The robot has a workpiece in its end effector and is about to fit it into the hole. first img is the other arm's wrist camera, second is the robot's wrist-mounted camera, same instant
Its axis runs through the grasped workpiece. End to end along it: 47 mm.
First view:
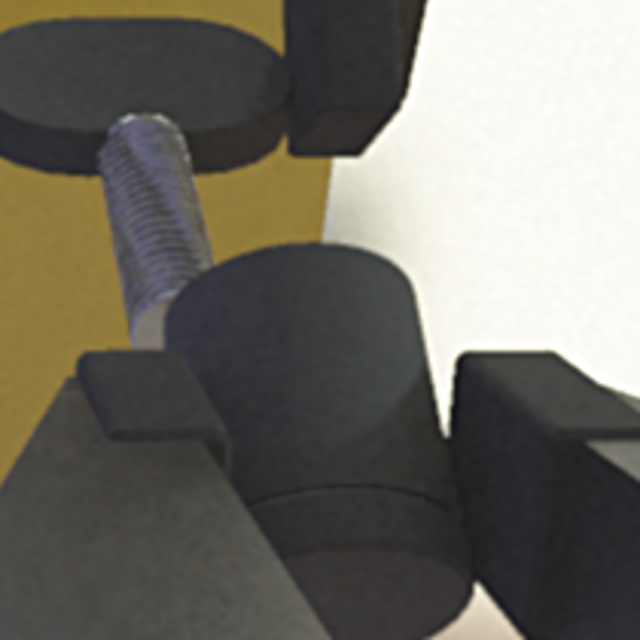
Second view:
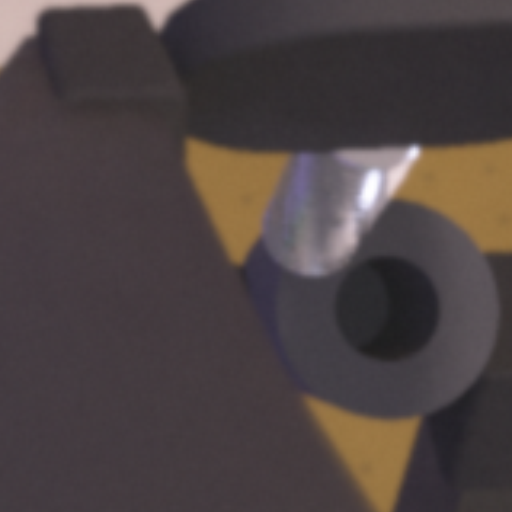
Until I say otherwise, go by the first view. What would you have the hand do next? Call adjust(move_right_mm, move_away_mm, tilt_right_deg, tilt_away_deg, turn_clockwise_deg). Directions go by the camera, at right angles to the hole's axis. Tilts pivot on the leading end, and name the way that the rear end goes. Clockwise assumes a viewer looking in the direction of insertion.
adjust(8.1, -4.8, 4, -16, 0)
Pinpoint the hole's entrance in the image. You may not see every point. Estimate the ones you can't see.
(288, 319)
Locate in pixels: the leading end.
(180, 333)
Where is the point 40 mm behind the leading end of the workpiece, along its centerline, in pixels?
(124, 74)
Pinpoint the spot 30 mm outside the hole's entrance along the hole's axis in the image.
(243, 26)
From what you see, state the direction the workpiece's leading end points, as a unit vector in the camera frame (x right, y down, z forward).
[0.01, 0.66, -0.75]
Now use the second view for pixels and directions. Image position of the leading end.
(309, 232)
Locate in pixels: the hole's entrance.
(387, 308)
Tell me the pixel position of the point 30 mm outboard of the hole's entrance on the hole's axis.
(492, 320)
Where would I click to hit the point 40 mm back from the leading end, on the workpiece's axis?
(412, 37)
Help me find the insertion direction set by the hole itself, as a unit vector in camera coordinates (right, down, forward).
[0.02, 0.08, 1.00]
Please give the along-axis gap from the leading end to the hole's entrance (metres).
0.0034 m
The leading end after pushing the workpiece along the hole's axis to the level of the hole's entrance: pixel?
(301, 232)
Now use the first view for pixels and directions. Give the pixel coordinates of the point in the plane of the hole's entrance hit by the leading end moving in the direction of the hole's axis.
(184, 369)
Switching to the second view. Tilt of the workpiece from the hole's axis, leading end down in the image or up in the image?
Down
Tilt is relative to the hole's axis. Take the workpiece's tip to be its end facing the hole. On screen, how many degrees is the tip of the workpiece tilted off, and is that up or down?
16°, down
